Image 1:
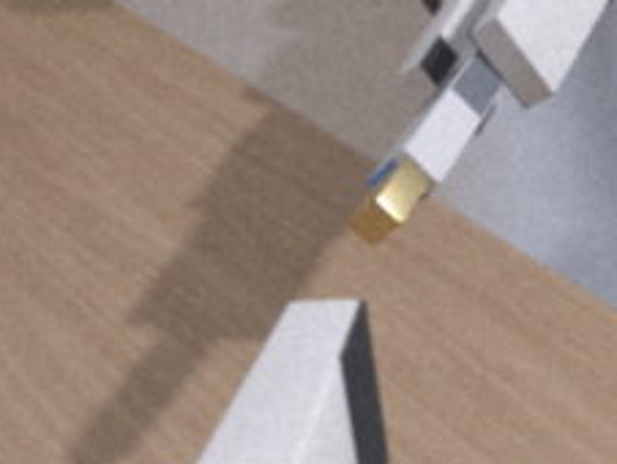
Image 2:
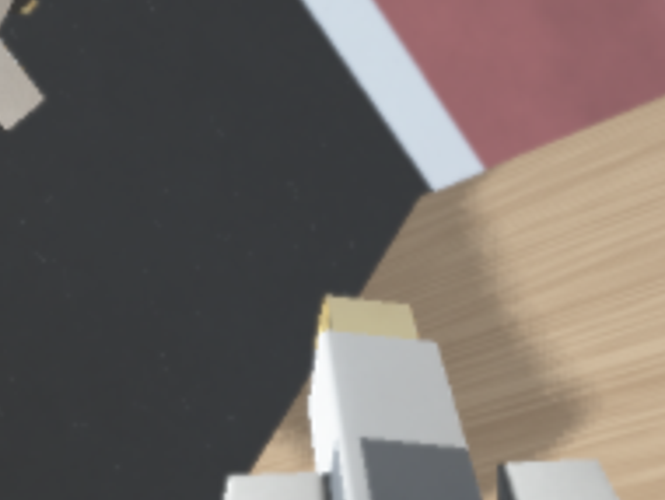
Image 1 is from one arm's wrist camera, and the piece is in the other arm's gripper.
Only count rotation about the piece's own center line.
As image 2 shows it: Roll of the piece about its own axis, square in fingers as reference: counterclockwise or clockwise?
Clockwise
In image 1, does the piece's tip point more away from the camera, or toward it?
Toward
